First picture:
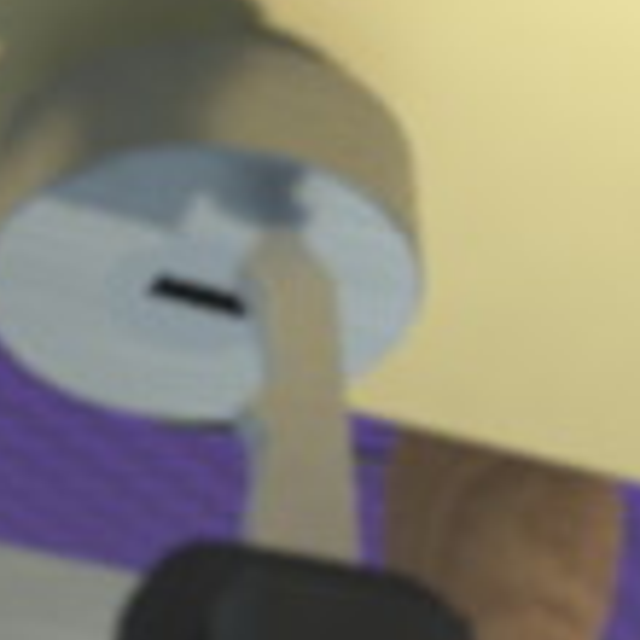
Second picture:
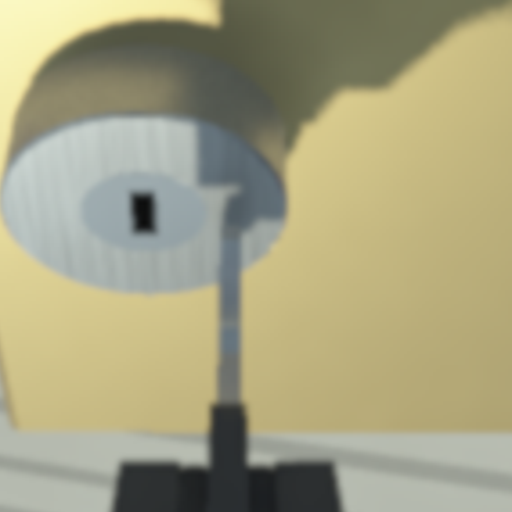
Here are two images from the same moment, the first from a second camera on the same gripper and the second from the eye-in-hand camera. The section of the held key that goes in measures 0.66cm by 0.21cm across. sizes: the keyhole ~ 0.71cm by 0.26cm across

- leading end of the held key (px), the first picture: (277, 238)
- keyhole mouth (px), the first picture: (202, 296)
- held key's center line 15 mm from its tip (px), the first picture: (290, 464)
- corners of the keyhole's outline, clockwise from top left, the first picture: (159, 271), (260, 298), (244, 320), (143, 294)
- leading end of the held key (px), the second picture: (230, 230)
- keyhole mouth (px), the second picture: (143, 213)
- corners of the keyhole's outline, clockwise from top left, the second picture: (128, 190), (155, 190), (157, 234), (132, 234)
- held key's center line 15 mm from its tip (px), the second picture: (229, 372)
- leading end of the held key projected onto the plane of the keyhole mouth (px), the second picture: (230, 222)
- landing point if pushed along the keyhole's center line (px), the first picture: (277, 224)
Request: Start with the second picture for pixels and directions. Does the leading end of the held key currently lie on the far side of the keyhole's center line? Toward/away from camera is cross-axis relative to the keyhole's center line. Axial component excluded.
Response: yes
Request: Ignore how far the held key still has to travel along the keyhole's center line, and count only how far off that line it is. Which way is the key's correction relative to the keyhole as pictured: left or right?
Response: Left
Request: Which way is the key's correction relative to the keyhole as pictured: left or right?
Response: Left
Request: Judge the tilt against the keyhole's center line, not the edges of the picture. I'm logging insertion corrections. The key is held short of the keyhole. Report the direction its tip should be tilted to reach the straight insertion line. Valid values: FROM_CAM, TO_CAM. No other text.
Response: FROM_CAM
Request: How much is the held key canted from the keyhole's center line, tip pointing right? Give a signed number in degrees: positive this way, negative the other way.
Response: 0
